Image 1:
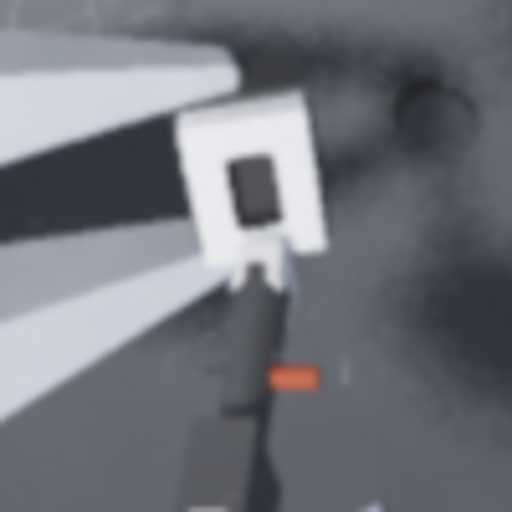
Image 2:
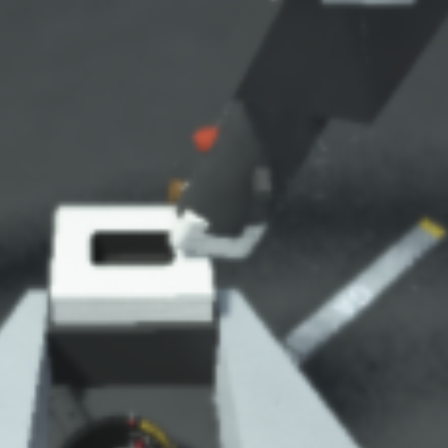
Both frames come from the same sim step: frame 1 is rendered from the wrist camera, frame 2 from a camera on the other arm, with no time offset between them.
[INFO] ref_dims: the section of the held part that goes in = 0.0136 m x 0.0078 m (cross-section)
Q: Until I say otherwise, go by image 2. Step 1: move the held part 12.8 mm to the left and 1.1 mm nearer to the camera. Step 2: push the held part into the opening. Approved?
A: Not yet. Tilt the held part's tail end 16° to the left and 12° further from the camera, pivoting on its tip. Then make that move, and slide it straight in.
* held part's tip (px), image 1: (268, 263)
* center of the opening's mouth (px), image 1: (254, 192)
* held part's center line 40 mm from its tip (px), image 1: (237, 463)
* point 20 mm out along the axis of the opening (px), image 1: (262, 254)
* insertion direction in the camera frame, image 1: [-0.06, -0.59, 0.80]
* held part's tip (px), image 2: (207, 235)
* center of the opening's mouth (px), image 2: (132, 247)
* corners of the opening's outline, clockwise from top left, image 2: (89, 229), (174, 228), (176, 266), (87, 267)
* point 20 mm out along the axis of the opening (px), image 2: (131, 155)
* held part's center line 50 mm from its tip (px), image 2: (333, 27)
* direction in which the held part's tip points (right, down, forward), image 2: [-0.28, 0.60, 0.75]
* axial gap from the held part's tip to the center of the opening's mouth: 2.5 mm
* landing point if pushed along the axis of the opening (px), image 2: (207, 245)
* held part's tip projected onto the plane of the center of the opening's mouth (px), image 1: (267, 256)
